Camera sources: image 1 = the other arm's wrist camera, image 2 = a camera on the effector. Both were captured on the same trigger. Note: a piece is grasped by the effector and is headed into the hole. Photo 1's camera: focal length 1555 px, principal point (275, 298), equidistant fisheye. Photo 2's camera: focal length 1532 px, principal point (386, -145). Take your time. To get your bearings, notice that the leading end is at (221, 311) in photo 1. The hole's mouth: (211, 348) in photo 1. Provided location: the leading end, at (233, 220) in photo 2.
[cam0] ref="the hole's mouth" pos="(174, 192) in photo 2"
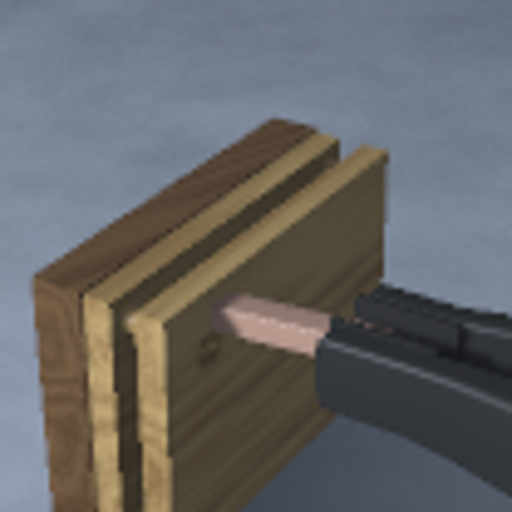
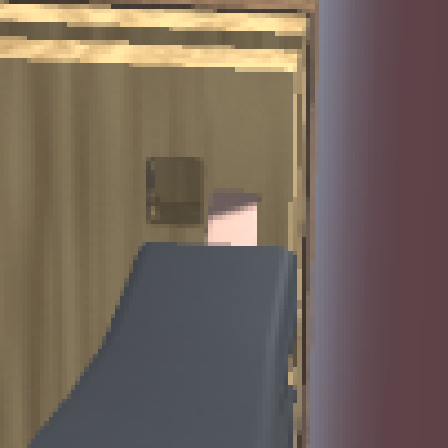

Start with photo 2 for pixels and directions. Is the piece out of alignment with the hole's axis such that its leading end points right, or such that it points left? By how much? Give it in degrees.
Left, 4.9 degrees

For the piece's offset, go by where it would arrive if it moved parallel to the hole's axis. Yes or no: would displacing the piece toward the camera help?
Yes

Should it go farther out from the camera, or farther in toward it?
Farther in toward the camera, 0.8 mm.

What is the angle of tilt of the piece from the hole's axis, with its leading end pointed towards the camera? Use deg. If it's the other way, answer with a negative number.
-1.8

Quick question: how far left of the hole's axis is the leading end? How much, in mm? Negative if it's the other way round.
-7.2
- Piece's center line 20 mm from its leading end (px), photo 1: (313, 333)
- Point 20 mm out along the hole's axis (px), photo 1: (303, 379)
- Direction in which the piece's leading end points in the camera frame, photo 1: [-0.85, -0.19, 0.50]
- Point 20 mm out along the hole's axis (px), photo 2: (140, 282)
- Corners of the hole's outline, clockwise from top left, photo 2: (146, 157), (202, 160), (202, 227), (146, 225)
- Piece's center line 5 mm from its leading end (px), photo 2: (231, 241)
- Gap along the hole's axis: 0.4 mm
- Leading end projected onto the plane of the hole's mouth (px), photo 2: (233, 218)
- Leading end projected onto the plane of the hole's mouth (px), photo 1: (219, 310)

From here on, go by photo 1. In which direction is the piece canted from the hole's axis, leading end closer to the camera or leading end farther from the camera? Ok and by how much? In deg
Farther, 3.4 degrees
